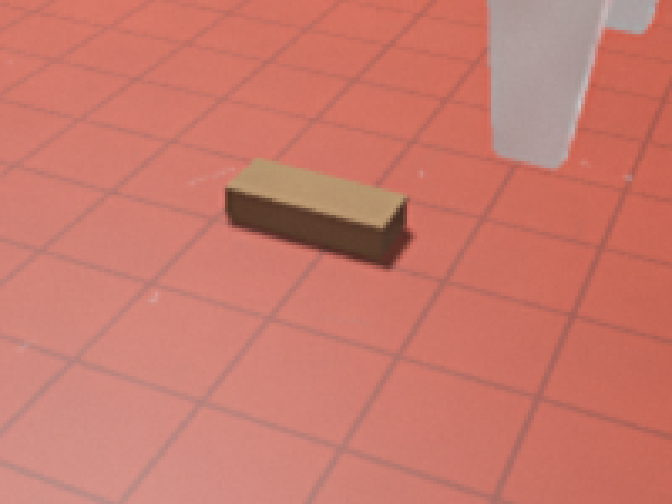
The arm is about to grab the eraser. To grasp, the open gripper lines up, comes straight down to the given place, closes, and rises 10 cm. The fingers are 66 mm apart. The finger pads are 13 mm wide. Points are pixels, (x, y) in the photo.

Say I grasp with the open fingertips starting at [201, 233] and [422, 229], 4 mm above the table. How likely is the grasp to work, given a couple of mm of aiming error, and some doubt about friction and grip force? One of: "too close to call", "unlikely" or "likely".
unlikely
